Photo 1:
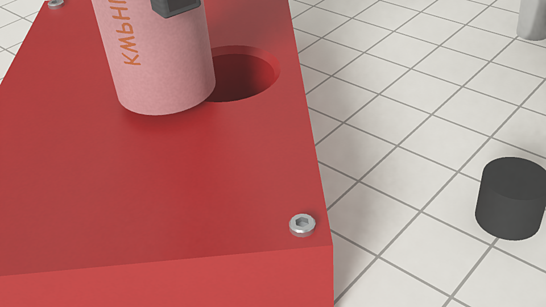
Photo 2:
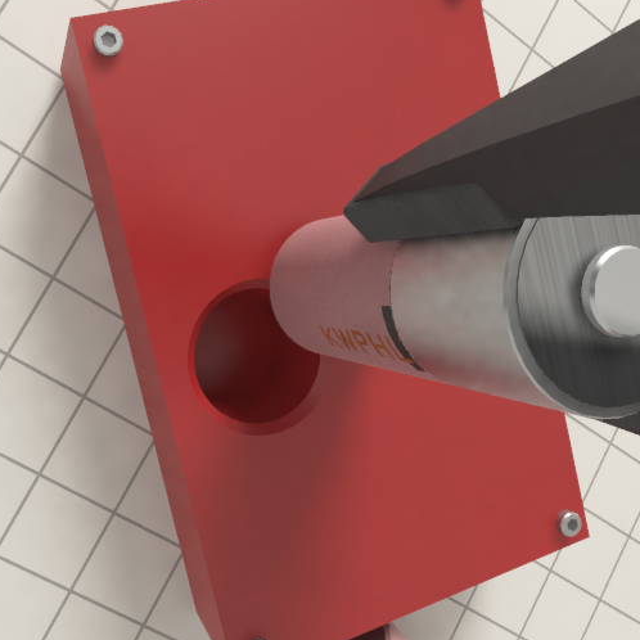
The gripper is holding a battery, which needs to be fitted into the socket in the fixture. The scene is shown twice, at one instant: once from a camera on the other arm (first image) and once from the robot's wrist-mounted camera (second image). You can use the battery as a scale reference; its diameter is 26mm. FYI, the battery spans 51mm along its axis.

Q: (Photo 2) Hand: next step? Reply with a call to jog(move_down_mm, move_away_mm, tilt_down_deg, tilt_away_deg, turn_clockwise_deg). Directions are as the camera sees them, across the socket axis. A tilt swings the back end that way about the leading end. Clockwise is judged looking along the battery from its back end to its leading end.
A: jog(15.2, -10.6, 0, 0, 0)
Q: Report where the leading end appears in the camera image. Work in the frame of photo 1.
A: [167, 87]
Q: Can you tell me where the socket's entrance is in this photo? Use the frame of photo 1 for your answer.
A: [227, 71]
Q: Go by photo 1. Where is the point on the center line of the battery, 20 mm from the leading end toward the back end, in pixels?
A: [152, 19]
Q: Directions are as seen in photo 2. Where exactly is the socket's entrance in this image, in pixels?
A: [262, 357]
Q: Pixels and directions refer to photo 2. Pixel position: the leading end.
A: [331, 286]
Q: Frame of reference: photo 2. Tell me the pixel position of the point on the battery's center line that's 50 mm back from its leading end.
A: [615, 291]
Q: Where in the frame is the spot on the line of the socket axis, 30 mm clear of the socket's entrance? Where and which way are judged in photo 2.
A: [360, 387]
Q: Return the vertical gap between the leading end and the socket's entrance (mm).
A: 2.7 mm
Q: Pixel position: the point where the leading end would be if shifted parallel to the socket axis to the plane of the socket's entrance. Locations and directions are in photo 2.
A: [323, 286]
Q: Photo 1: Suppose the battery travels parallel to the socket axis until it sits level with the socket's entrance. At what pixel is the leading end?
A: [168, 96]
